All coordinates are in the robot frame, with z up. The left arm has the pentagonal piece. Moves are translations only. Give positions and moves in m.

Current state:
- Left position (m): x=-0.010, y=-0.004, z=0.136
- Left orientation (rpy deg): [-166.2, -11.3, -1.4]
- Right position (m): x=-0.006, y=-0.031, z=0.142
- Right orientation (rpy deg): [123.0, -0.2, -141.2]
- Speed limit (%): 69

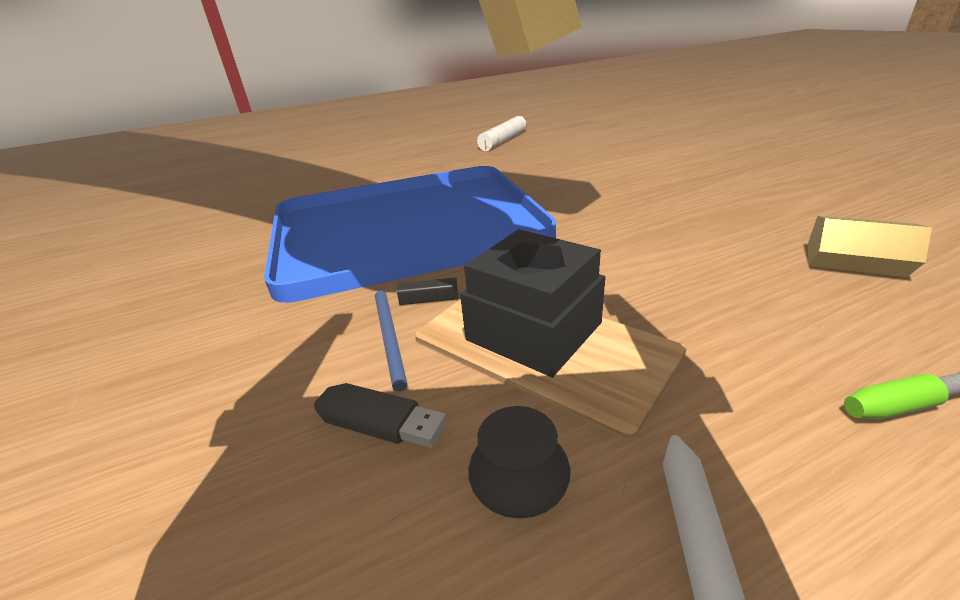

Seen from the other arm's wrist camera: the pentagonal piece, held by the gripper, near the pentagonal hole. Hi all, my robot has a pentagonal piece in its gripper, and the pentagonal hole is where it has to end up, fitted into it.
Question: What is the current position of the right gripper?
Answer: x=-0.006, y=-0.031, z=0.142
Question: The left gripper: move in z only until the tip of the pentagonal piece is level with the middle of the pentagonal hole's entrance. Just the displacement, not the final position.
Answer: x=0.000, y=0.000, z=-0.075
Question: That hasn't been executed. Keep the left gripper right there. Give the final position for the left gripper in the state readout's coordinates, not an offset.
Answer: x=-0.010, y=-0.004, z=0.136
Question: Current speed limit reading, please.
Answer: 69%
